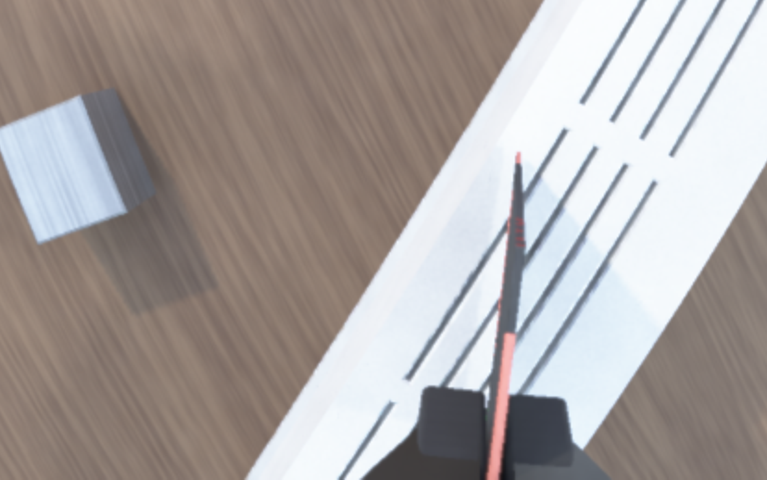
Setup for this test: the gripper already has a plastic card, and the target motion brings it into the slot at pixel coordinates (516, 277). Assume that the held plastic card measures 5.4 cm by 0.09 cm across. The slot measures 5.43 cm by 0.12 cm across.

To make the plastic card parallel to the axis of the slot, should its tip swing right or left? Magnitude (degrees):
Left, 4°
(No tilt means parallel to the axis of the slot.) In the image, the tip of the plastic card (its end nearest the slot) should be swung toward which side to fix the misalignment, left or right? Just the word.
left
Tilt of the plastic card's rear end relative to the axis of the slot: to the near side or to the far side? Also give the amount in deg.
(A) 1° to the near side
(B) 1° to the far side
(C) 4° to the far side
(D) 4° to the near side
D
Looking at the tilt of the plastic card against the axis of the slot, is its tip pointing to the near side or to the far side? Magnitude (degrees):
Far side, 4°
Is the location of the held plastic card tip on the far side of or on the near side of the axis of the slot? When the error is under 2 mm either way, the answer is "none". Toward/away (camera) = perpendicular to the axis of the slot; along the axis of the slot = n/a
Far side
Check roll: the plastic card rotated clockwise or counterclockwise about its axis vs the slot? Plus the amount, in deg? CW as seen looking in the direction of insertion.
Counterclockwise, 25°
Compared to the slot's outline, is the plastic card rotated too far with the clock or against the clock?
against
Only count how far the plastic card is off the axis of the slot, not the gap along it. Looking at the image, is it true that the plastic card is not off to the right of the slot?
Yes
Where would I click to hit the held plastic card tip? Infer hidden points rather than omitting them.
(501, 301)
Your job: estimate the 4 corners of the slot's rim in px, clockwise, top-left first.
(590, 150), (596, 154), (443, 394), (437, 391)
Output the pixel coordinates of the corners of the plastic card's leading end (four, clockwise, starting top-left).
(515, 158), (520, 159), (488, 435), (483, 434)
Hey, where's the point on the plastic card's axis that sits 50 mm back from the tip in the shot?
(495, 397)
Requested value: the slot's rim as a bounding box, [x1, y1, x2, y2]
[437, 150, 596, 394]
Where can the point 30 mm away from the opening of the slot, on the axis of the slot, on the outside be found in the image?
(532, 330)
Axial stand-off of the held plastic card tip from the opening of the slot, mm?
2.9 mm
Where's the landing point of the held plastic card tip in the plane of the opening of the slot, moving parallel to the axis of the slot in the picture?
(500, 297)
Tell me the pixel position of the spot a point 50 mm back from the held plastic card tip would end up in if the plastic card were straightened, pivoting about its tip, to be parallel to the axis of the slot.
(528, 413)
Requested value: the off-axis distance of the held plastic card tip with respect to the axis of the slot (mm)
4.6 mm
